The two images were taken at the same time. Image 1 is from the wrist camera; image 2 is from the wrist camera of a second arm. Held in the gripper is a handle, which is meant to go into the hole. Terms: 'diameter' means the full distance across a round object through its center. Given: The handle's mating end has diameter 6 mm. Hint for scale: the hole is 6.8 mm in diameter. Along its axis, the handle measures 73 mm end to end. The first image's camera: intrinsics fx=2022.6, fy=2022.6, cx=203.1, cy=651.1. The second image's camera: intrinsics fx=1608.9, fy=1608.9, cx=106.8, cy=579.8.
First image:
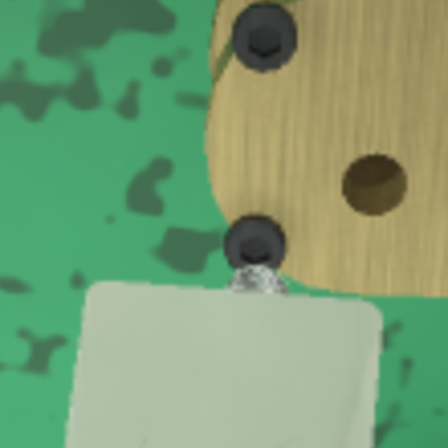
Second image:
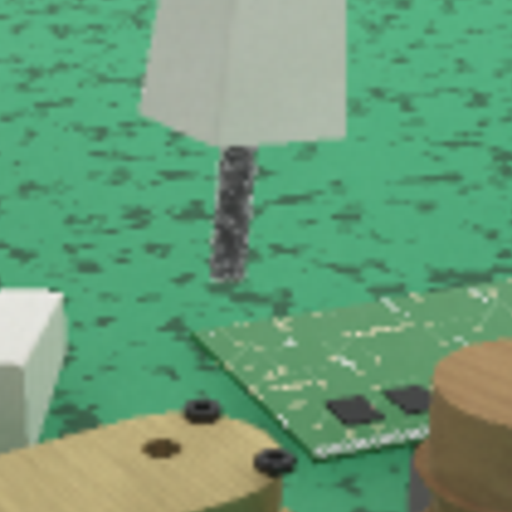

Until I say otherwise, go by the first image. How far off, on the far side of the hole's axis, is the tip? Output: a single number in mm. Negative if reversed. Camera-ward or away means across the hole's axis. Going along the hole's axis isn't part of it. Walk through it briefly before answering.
The first image: tip at (257, 293), hole at (374, 185)
The second image: tip at (226, 277), hole at (161, 448)
Let g be the gap along the axis, d the offset away from the first image's camera, and s the offset to the right in the first image
s ≈ -12.0 mm
In the first image it looks 8.1 mm out along the axis: 0.39 g + 0.92 d + 0.07 s = 8.1
In the second image it looks 26.7 mm out along the axis: 0.89 g + 0.36 d - 0.27 s = 26.7
Solving: g = 27.1 mm, d = -1.8 mm
Answer: -1.8

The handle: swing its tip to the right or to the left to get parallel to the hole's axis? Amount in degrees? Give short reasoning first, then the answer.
Tip at (257, 293)
20 mm back along its center line: (234, 398)
If it were straight, that would be at (258, 399)
The difference has a component of 23.9 px to the left
At about 11.91 px/mm, that's 23.9 / 11.91 = 2.0 mm
Its back end leans asin(2.0 / 20) = 6° that way, so its tip points to the right
Answer: Left, 6°

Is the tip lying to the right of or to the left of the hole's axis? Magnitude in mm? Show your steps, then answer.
Tip at (257, 293), hole at (374, 185)
Gap along the axis ≈ 27.1 mm
Pushed straight in, it lands at (257, 177)
Its miss has a component of 116.6 px to the left
Scale that way ≈ 9.75 px/mm
Offset = 116.6 / 9.75 = 12.0 mm
Answer: Left, 12.0 mm
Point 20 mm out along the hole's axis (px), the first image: (384, 269)
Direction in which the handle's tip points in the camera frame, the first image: [0.12, -0.58, 0.80]
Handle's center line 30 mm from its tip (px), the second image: (245, 82)
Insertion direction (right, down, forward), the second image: [0.03, 0.85, 0.53]
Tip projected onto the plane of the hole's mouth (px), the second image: (225, 432)
